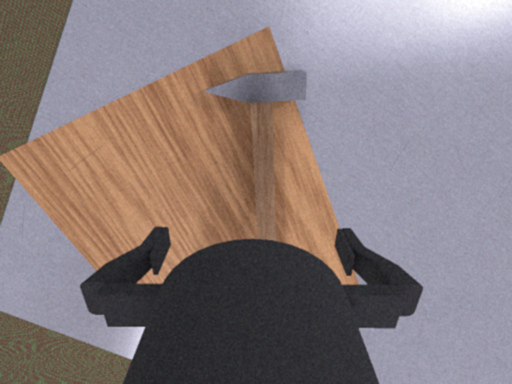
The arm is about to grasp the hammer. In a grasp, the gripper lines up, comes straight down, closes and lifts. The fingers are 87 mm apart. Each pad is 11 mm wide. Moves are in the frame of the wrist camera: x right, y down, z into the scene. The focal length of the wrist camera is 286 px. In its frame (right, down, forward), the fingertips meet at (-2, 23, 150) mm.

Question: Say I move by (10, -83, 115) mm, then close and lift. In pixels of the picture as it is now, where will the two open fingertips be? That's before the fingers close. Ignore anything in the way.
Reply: (217, 127) and (311, 128)

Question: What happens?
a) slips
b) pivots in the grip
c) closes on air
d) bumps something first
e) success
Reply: e
